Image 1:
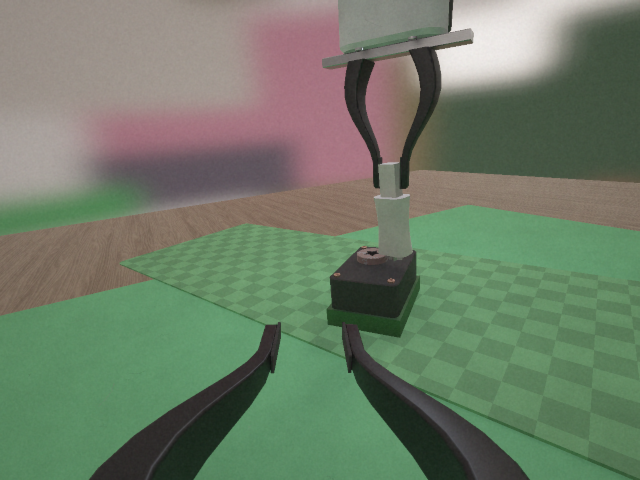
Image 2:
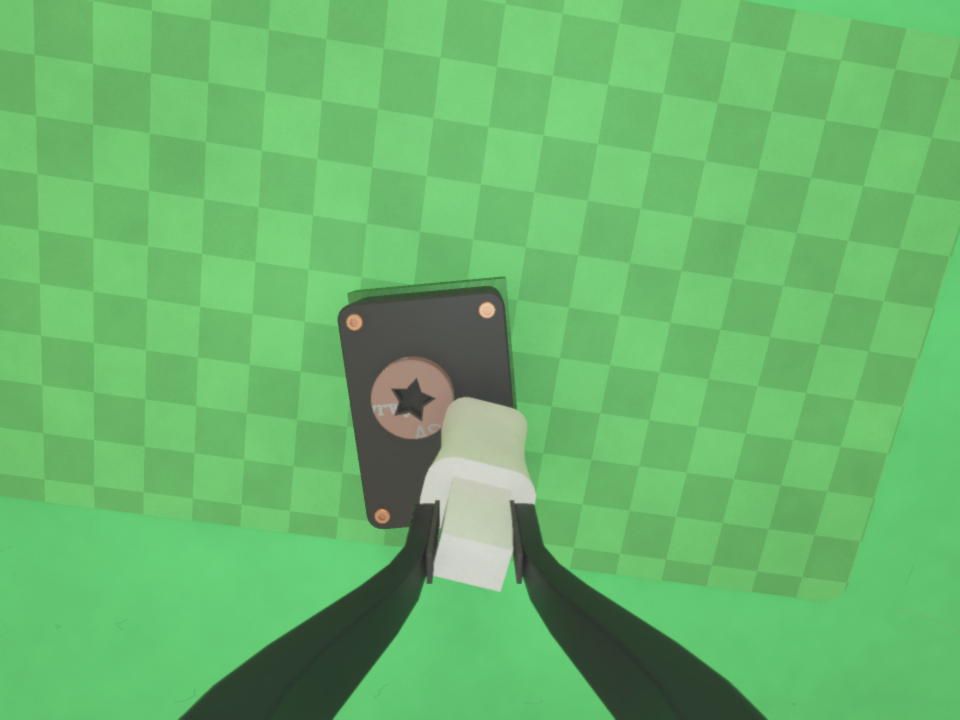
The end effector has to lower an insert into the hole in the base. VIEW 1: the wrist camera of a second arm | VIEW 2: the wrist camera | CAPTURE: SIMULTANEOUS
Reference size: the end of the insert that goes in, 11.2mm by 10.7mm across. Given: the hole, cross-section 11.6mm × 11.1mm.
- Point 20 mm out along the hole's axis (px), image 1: [371, 229]
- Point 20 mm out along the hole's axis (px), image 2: [402, 421]
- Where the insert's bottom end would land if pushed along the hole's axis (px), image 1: [395, 259]
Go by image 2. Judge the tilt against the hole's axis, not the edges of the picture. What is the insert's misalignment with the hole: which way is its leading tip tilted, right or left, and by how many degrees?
Right, 2 degrees
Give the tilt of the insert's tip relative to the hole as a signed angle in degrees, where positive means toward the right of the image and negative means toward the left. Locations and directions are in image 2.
+2°
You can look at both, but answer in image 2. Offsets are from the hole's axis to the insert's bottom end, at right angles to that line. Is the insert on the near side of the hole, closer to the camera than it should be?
No
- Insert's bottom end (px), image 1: [395, 258]
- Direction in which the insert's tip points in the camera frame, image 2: [0.03, -0.24, 0.97]
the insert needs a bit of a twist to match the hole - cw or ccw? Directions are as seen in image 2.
ccw
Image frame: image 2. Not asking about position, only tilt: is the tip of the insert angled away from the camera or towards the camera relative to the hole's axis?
Towards
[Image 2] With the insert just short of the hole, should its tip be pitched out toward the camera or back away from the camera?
Back away from the camera
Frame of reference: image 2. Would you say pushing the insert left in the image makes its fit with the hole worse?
No
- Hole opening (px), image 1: [372, 253]
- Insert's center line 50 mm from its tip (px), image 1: [391, 193]
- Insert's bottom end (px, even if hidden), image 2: [484, 424]
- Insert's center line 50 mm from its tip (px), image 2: [477, 505]
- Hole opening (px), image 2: [412, 400]
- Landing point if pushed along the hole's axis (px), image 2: [484, 423]
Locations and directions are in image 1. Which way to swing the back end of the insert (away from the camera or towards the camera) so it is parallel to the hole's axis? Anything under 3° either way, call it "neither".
neither
